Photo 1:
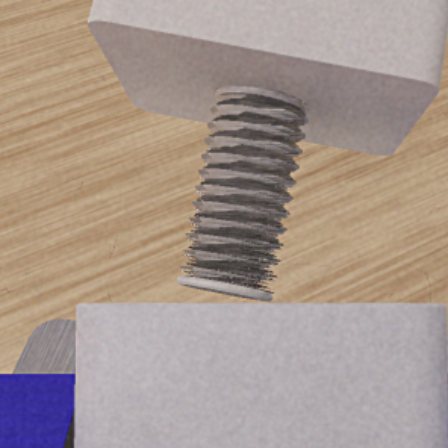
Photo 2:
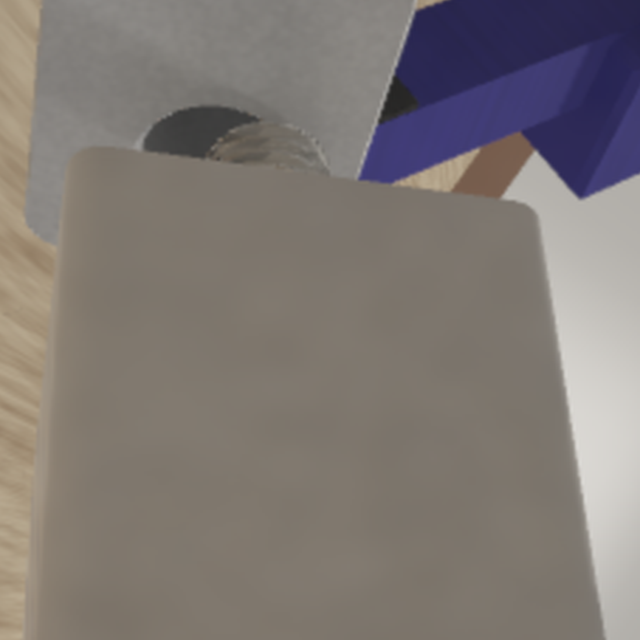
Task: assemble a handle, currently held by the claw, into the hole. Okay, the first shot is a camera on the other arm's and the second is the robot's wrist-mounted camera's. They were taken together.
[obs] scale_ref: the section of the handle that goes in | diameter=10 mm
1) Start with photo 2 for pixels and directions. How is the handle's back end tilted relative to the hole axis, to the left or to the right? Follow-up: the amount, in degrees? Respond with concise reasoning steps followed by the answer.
Tip at (266, 170)
30 mm back along its center line: (275, 458)
If it were straight, that would be at (274, 509)
The difference has a component of 0.1 px to the right
At about 15.12 px/mm, that's 0.1 / 15.12 = 0.0 mm
Its back end leans asin(0.0 / 30) = 0° that way
So: 0°

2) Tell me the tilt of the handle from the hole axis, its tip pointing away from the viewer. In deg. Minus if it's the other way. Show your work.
If it were straight, the handle would be seen about 49° from end-on
It's seen about 38° from end-on
Its back end leans 49 - 38 = 11° toward the viewer, so its tip points away from the viewer
So: 11
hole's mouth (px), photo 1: (219, 303)
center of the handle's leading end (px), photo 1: (224, 292)
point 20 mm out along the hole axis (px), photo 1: (219, 111)
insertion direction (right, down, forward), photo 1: [0.00, 1.00, -0.07]
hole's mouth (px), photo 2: (211, 160)
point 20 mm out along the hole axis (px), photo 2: (211, 374)
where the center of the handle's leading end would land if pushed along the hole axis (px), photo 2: (265, 160)
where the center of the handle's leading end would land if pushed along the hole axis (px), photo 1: (224, 303)

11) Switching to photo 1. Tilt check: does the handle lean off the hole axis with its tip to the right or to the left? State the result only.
left

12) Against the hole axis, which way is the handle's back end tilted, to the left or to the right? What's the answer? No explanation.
right
